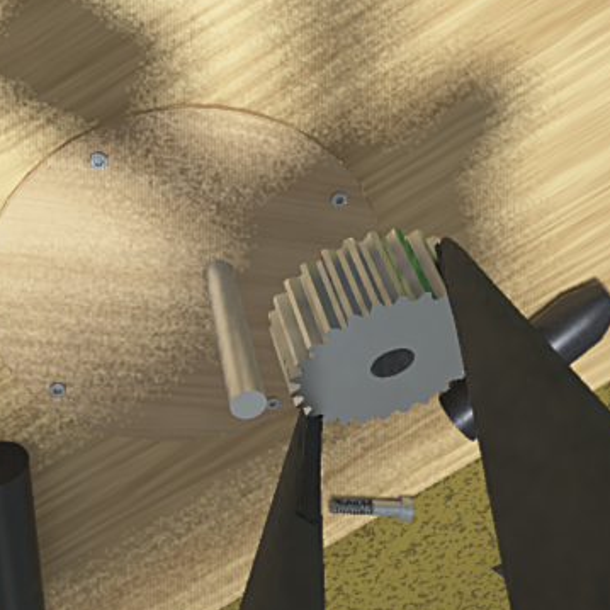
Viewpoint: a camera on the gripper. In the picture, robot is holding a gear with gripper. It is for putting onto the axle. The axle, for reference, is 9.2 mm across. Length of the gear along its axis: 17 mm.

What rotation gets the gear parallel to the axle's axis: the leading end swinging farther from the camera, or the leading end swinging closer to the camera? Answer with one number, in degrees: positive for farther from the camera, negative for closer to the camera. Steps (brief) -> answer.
Leading end at (365,300)
10 mm back along its center line: (380,335)
If it were straight, that would be at (378,327)
The difference has a component of 10.0 px farther from the camera
At about 3.61 px/mm, that's 10.0 / 3.61 = 2.8 mm
Its back end leans asin(2.8 / 10) = 16° that way, so its leading end points closer to the camera
Answer: 16
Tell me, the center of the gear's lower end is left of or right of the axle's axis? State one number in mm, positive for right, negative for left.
33.5
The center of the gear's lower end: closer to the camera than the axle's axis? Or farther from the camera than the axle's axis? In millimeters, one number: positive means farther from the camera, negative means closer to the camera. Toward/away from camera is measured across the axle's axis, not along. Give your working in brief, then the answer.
Leading end at (365,300), axle at (248,404)
Gap along the axis ≈ 13.1 mm
Pushed straight on, it lands at (351,268)
Its miss has a component of 96.0 px closer to the camera
Scale that way ≈ 3.22 px/mm
Offset = 96.0 / 3.22 = 29.8 mm
Answer: -29.8
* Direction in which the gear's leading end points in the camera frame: [-0.32, -0.71, 0.62]
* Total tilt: 16 degrees
